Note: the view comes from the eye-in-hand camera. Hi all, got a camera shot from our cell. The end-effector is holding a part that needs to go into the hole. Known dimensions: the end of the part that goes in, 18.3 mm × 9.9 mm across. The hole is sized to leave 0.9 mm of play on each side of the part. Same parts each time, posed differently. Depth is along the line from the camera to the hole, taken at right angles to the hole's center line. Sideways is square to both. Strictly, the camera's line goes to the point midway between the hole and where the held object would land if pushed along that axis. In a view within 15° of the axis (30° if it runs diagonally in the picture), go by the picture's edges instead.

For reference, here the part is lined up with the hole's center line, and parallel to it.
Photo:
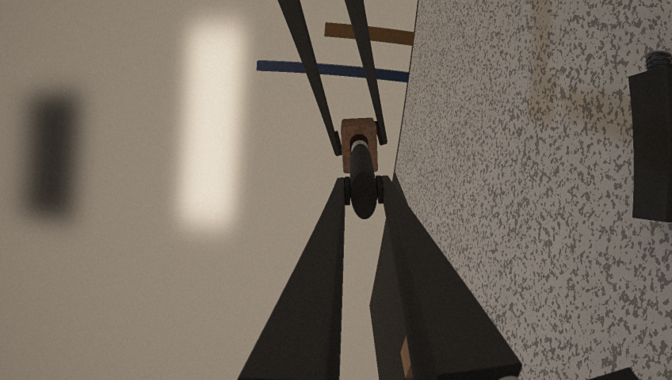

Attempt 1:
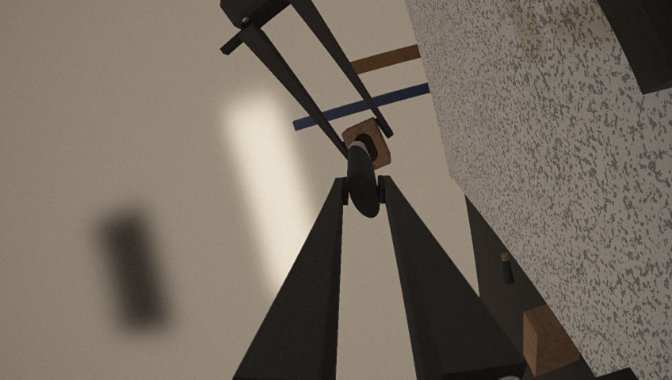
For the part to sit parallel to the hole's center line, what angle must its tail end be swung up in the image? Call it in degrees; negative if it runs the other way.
5
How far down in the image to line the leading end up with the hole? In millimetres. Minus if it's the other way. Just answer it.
-1
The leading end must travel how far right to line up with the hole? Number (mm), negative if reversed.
3

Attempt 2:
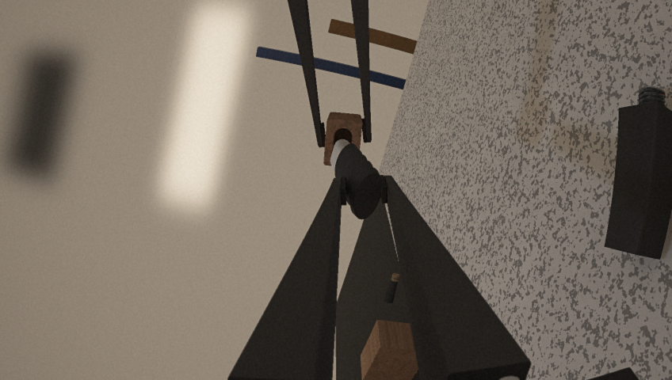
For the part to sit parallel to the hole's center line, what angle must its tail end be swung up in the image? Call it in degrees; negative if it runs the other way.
1
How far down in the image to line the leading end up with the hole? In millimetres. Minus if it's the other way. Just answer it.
-2
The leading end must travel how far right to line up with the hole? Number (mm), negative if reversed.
2

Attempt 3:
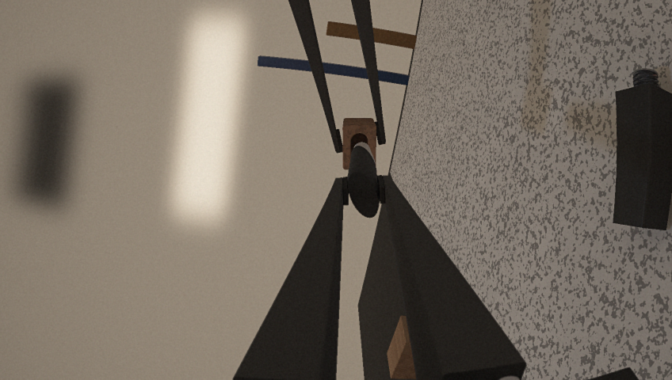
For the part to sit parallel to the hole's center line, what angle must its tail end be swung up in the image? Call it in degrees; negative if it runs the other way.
-1
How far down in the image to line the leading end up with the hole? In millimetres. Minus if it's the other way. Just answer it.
1
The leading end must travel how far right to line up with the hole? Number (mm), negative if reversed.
-2

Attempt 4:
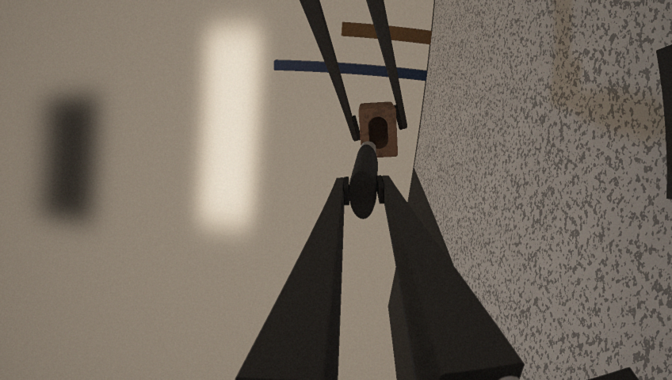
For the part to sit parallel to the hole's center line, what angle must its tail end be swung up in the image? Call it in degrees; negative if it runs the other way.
0
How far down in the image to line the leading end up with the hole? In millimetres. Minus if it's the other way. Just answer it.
-13
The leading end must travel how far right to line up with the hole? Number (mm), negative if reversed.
6

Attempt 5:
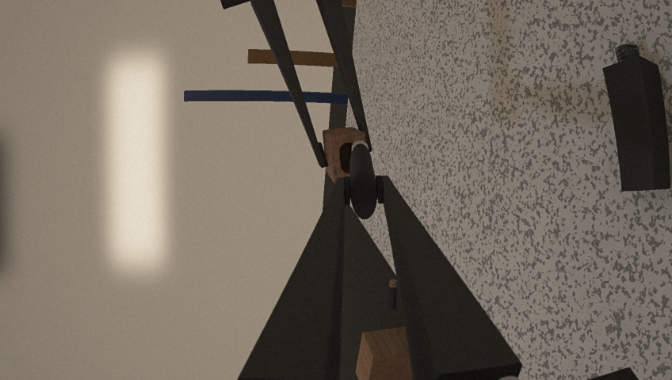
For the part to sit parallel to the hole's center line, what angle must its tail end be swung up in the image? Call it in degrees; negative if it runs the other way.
4
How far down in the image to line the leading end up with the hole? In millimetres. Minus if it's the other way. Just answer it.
4
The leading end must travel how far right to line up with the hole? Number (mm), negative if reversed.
-5

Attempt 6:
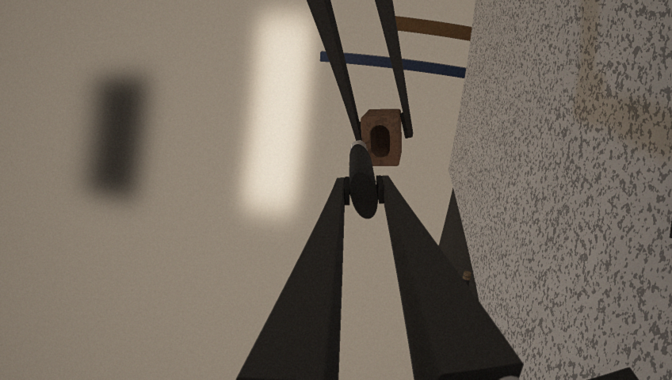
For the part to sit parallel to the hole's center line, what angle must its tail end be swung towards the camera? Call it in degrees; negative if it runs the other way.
-6
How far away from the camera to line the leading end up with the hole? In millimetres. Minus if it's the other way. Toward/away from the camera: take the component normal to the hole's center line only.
-12
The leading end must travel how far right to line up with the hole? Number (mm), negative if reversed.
7
